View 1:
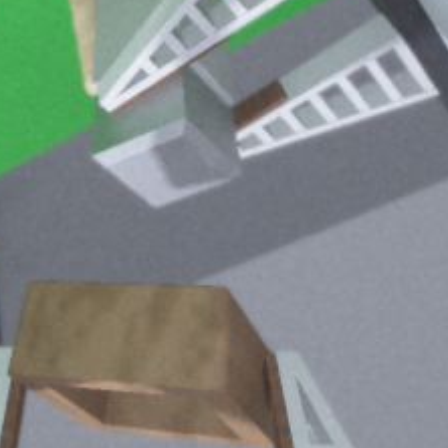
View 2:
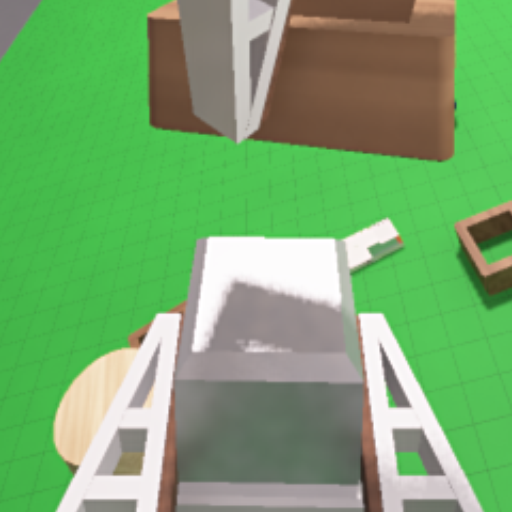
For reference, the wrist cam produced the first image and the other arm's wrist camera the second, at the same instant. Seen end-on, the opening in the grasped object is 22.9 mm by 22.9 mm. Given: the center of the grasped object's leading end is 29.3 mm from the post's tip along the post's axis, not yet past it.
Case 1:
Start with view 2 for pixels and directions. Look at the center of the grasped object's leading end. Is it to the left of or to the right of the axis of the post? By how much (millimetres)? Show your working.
Leading end at (320, 90), post at (270, 289)
Gap along the axis ≈ 29.3 mm
Pushed straight on, it lands at (315, 289)
Its miss has a component of 45.4 px right
Scale that way ≈ 7.52 px/mm
Offset = 45.4 / 7.52 = 6.0 mm
Answer: Right, 6.0 mm
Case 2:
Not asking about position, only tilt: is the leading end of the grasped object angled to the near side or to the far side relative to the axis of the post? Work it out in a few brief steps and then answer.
Leading end at (320, 90)
10 mm back along its center line: (320, 10)
If it were straight, that would be at (322, 15)
The difference has a component of 6.0 px to the far side
At about 3.39 px/mm, that's 6.0 / 3.39 = 1.8 mm
Its back end leans asin(1.8 / 10) = 10° that way, so its leading end points to the near side
Answer: Near side
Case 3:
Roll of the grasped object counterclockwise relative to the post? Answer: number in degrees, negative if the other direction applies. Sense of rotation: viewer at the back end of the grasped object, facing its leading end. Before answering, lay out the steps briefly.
Across its leading end, its midline runs from (199, 79) to (454, 103)
Matched to the post, that would run from (191, 90) to (450, 90)
So it's rolled about 15° clockwise
Answer: -15
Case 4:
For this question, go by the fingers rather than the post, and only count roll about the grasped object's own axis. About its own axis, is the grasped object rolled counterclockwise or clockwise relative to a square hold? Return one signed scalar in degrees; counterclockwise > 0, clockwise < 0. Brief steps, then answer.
Across its leading end, its midline runs from (199, 79) to (454, 103)
Square in the fingers, that would run from (220, 67) to (445, 120)
So it's rolled about 19° counterclockwise
Answer: 19
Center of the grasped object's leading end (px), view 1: (155, 320)
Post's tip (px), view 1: (168, 173)
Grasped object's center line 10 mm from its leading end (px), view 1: (148, 396)
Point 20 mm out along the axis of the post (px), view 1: (173, 275)
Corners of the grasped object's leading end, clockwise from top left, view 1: (25, 280), (227, 285), (276, 358), (102, 347)
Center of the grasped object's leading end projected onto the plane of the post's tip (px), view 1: (151, 159)
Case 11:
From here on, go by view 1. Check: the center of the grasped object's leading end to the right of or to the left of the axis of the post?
Left
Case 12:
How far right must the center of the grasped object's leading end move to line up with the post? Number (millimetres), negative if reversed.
3.3
